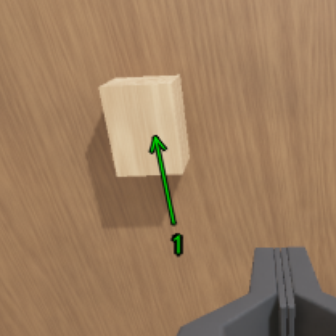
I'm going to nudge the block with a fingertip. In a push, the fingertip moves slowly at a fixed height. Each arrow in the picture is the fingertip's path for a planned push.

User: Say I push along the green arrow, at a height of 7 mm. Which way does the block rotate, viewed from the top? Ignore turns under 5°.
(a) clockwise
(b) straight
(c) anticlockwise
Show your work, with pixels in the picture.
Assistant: The push goes from (173, 223) to (155, 137).
In the picture, it goes mostly up.
The center of mass is at (148, 125). Projected to the push's height, it's at (151, 122).
The push's line passes through the center of mass.
Pushing up, through the center of mass, slides it with almost no turn.
Answer: b
